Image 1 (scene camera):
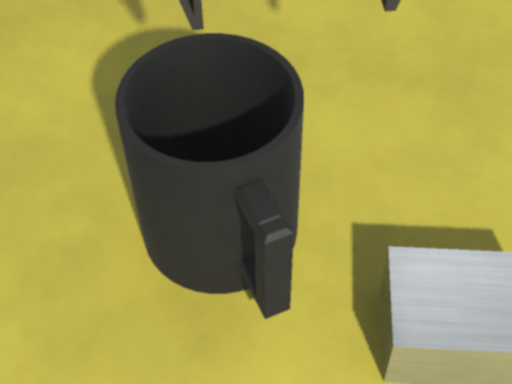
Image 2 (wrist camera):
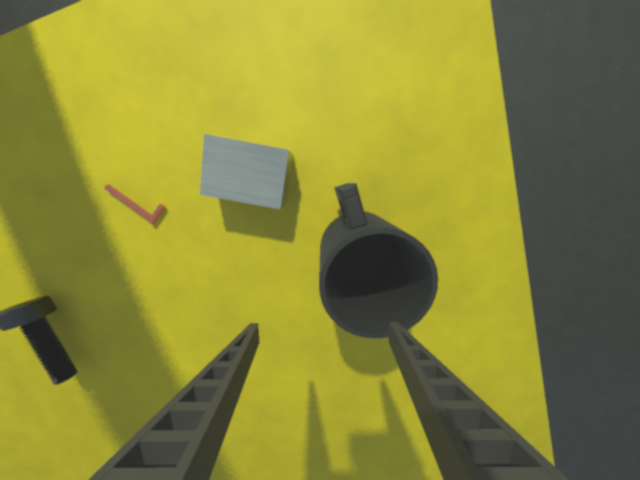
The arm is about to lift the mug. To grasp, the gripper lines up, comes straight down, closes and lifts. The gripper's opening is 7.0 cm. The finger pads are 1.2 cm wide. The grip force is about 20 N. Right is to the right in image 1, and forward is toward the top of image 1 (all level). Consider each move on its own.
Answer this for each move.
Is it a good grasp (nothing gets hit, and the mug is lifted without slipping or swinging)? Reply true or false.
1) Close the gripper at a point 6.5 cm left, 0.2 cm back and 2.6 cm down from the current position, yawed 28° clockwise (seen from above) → false
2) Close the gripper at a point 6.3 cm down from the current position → true
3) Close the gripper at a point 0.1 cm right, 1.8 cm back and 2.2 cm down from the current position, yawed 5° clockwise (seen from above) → false
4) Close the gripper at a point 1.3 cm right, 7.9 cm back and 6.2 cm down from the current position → false
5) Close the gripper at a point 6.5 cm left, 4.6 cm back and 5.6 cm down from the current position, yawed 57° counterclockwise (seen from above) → true
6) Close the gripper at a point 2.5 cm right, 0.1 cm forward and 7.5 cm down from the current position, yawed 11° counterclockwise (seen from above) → true
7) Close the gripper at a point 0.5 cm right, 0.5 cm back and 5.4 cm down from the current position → true
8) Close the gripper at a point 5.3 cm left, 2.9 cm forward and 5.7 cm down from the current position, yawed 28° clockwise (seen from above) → false
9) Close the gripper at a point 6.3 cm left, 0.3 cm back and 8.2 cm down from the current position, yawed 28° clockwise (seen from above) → true
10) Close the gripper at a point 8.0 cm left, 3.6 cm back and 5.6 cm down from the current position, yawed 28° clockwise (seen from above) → false
